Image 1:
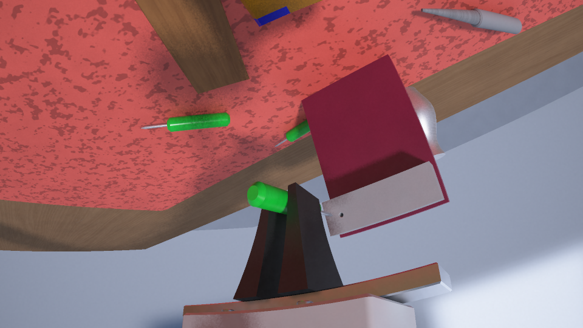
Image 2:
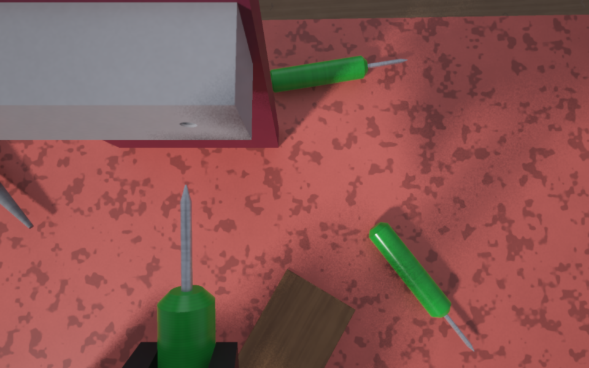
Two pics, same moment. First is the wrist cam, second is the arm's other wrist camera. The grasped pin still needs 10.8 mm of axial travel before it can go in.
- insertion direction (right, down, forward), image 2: [0.00, -0.99, 0.13]
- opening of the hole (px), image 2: [188, 124]

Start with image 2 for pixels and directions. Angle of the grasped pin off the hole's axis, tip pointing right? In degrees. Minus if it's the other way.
-3

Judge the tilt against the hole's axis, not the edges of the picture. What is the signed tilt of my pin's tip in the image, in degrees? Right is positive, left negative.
-3°
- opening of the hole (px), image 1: [341, 214]
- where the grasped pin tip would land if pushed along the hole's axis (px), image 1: [341, 215]

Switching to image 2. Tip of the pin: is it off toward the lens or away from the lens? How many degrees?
Toward the lens, 8°

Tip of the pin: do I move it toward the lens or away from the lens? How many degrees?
Away from the lens, 8°
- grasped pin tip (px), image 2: [185, 184]
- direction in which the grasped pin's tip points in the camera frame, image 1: [0.59, 0.27, 0.76]
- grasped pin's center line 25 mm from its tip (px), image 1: [307, 208]
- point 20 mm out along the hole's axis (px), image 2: [183, 237]
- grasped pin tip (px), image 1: [332, 215]
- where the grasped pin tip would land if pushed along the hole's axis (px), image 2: [188, 124]
